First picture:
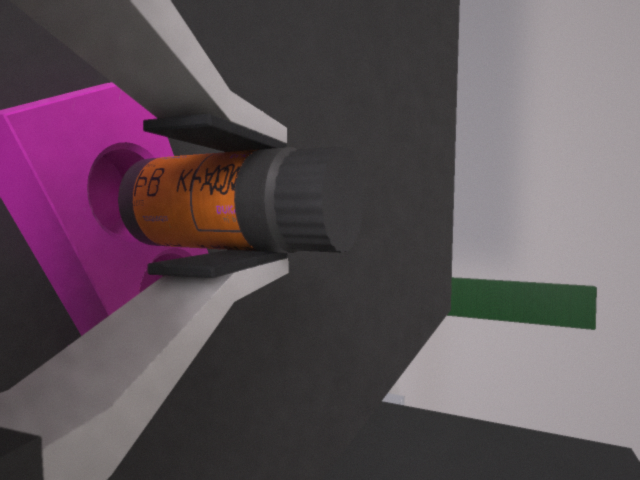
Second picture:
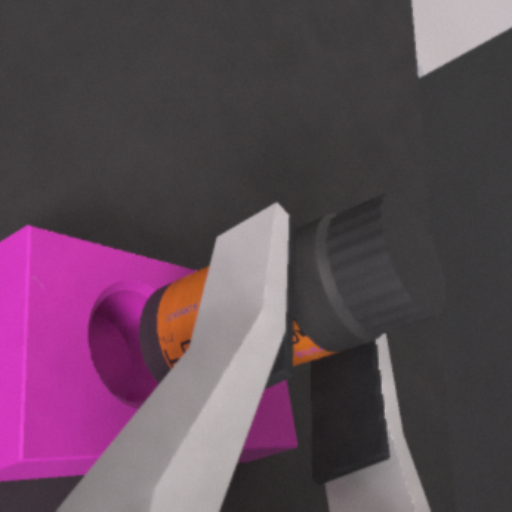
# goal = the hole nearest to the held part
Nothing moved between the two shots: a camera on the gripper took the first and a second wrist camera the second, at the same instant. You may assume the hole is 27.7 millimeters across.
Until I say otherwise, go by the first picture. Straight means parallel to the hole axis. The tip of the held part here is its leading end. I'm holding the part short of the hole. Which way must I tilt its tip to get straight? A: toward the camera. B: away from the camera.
A
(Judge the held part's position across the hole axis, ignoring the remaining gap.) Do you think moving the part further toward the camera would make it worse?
Yes
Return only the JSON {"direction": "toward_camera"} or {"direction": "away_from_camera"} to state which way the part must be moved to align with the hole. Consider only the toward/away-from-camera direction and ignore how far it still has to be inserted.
{"direction": "away_from_camera"}
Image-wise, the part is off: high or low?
Low
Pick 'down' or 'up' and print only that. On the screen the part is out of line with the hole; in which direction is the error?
down
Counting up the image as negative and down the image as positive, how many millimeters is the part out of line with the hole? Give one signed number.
+3.1 mm
